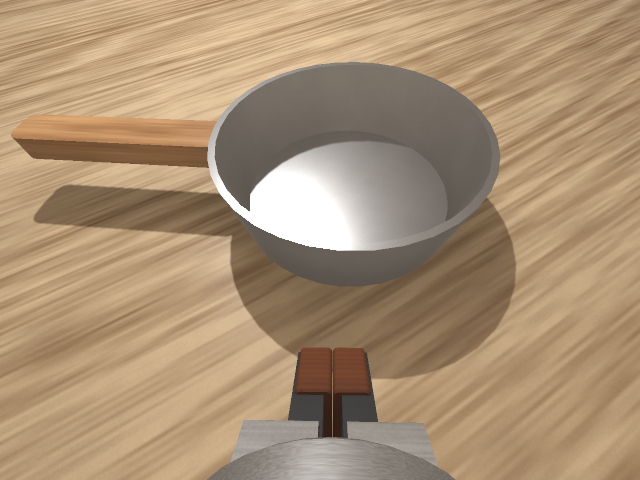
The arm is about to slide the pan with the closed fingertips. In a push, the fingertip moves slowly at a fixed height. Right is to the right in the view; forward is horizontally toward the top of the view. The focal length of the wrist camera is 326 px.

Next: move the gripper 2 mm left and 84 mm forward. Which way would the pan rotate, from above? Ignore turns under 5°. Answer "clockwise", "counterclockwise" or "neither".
neither
